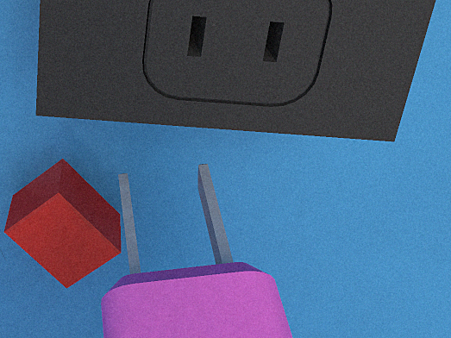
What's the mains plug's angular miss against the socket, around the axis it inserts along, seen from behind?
10 degrees counterclockwise
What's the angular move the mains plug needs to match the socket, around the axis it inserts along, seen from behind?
10 degrees clockwise
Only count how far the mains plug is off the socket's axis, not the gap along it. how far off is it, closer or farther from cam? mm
farther, 15 mm
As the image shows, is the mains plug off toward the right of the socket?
No
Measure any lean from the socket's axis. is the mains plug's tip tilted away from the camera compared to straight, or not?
no
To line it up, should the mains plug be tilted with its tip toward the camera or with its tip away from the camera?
Tilt it 20° with its tip away from the camera.
